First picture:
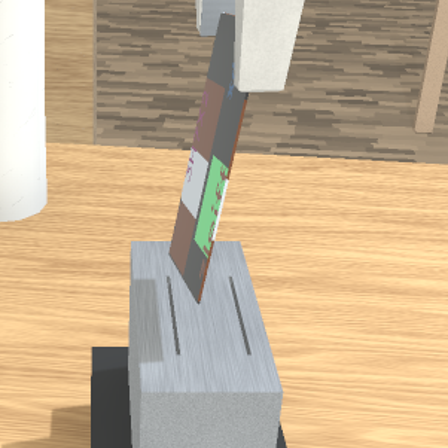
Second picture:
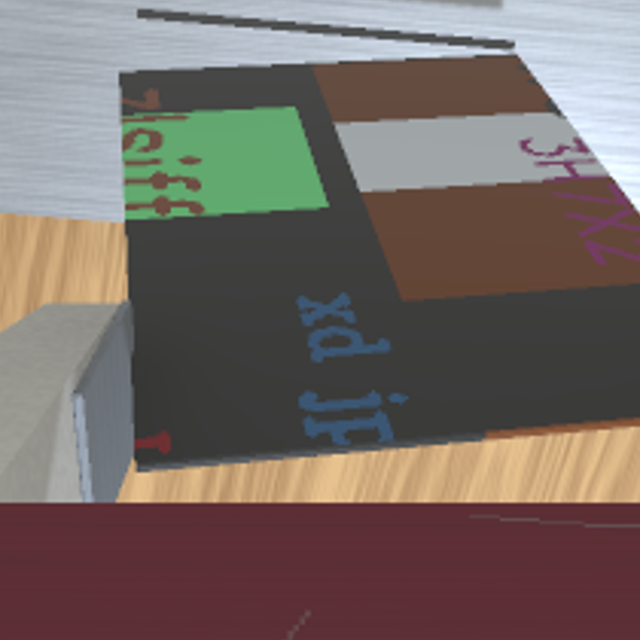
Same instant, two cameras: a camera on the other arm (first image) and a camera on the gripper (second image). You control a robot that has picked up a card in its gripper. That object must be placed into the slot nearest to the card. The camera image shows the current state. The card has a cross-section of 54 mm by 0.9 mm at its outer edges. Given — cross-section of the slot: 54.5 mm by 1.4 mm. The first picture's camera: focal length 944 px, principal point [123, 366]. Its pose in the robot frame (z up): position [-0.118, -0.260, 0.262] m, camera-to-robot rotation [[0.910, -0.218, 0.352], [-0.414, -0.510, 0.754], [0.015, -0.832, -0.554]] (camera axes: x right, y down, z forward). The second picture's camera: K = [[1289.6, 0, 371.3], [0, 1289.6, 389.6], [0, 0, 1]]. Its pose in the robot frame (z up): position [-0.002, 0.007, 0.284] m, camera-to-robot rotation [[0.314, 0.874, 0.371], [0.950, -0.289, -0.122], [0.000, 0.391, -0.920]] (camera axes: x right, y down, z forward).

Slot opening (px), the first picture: [172, 312]
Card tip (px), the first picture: [182, 277]
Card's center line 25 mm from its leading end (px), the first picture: [198, 207]
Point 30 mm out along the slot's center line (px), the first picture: [176, 235]
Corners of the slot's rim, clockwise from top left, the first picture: [166, 277], [169, 277], [180, 353], [176, 353]
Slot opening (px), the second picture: [326, 29]
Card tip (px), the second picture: [322, 65]
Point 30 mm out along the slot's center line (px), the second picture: [318, 62]
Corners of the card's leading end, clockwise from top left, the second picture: [129, 70], [506, 53], [506, 59], [130, 77]
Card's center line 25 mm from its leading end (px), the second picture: [352, 138]
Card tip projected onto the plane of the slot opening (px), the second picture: [325, 49]
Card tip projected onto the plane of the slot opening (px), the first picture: [180, 312]

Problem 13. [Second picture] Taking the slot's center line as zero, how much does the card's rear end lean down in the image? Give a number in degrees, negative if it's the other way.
11

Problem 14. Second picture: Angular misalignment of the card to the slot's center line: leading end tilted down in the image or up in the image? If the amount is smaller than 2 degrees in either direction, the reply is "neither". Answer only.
Up

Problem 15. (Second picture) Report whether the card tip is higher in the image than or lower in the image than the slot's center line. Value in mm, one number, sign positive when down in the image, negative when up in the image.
2.8

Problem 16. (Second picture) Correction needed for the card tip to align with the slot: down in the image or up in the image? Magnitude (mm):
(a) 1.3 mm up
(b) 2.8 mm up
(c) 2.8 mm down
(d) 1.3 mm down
b

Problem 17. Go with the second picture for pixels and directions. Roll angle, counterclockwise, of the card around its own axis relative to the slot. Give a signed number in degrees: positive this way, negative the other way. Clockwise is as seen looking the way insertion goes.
5

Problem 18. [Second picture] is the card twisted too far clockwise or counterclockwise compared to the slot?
counterclockwise

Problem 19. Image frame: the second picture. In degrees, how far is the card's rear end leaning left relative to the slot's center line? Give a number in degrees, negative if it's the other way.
-10

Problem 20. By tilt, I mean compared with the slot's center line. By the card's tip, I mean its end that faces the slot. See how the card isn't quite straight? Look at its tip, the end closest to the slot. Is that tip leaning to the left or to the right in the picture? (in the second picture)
Left

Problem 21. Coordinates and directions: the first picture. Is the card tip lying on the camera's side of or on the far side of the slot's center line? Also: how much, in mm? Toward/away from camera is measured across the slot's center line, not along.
0.4 mm to the far side

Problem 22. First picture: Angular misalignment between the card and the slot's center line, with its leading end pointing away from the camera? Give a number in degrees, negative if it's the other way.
-12

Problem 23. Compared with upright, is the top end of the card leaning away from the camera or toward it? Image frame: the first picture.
away
